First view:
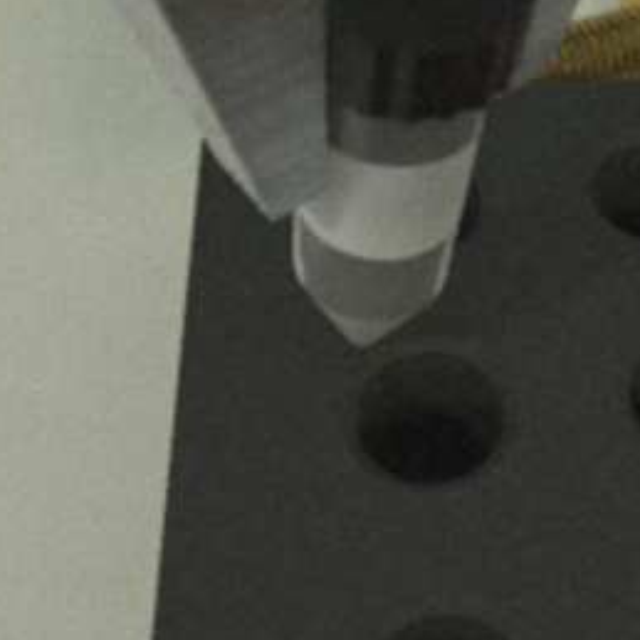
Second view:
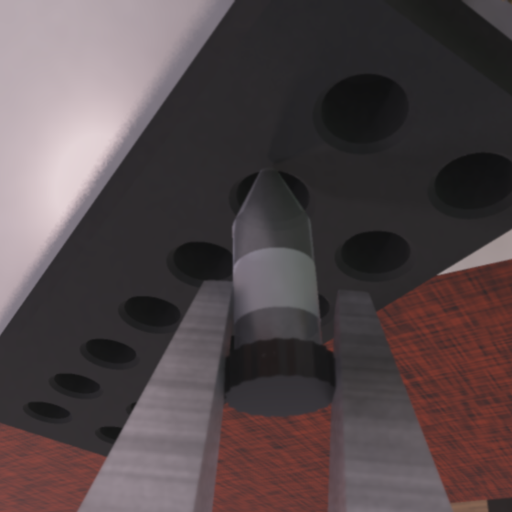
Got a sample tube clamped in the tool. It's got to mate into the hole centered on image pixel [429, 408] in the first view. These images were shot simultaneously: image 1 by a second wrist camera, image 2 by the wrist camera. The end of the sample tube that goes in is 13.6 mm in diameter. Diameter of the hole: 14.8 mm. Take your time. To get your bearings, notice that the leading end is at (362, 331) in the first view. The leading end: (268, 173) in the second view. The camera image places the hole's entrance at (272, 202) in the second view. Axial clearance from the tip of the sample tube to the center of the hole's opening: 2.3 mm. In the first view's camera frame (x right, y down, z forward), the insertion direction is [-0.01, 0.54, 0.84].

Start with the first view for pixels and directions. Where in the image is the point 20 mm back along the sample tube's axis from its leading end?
(378, 202)

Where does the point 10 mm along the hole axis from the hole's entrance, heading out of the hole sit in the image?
(426, 354)

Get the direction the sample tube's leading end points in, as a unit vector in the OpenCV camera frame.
[-0.17, 0.54, 0.83]

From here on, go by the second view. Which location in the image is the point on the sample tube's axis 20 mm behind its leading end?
(273, 264)

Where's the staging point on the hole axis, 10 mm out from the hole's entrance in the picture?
(268, 240)

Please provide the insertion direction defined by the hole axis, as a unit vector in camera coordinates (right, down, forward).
[0.11, -0.78, 0.61]

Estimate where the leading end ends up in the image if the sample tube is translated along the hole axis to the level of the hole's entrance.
(269, 164)

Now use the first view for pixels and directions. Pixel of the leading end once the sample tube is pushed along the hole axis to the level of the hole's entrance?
(364, 343)

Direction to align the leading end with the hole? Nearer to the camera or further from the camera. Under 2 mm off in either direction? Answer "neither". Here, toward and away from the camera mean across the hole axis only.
nearer

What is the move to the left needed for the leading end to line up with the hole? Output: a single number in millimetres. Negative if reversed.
-6

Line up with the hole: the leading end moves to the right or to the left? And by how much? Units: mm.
6 mm right

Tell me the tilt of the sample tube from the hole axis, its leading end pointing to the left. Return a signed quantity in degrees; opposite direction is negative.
9

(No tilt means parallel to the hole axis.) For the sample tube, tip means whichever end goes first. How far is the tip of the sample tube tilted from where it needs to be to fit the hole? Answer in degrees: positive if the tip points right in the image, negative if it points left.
-9°

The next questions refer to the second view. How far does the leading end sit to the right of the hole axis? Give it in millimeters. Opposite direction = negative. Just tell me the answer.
-1

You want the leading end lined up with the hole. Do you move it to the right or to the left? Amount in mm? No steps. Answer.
1 mm right
